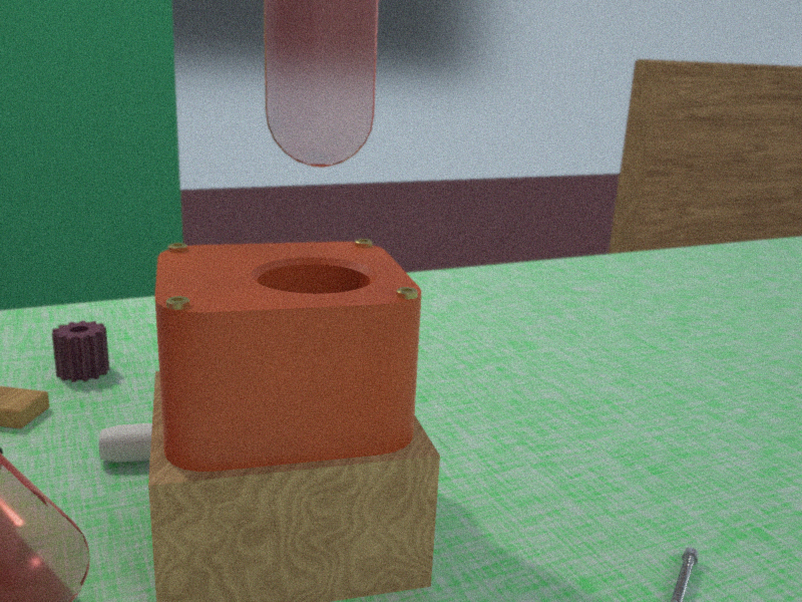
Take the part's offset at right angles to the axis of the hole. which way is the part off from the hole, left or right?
right

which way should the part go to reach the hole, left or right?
left
